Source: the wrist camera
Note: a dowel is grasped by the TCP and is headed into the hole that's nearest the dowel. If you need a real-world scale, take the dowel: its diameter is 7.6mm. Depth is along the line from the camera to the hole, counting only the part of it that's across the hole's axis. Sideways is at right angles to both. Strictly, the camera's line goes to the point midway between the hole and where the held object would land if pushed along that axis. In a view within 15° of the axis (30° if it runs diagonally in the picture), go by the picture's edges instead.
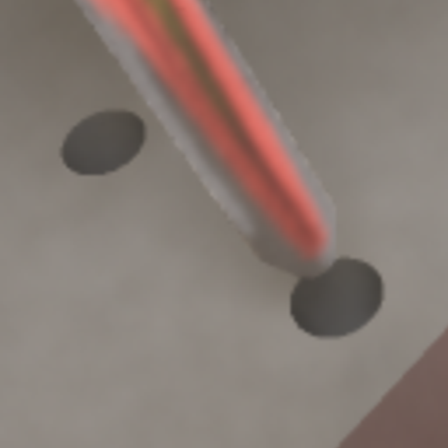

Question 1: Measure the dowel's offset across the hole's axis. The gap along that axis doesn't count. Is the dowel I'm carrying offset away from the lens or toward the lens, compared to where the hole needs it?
It's offset toward the lens.
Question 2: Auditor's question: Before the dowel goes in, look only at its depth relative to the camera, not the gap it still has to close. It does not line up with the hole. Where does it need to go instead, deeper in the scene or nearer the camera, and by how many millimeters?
Deeper in the scene, 1.8 mm
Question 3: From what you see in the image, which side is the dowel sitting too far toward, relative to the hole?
The left
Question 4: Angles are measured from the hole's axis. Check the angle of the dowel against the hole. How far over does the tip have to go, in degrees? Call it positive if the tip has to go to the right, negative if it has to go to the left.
-9°
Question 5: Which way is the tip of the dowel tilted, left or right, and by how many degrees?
Right, 9 degrees
